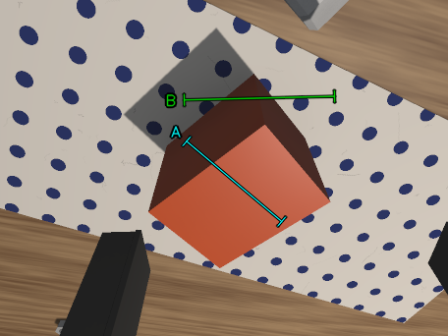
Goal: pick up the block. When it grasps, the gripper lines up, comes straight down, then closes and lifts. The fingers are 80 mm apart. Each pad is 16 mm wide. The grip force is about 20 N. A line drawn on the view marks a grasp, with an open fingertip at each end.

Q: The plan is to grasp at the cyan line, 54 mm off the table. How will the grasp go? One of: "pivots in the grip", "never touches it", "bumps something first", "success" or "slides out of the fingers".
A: success
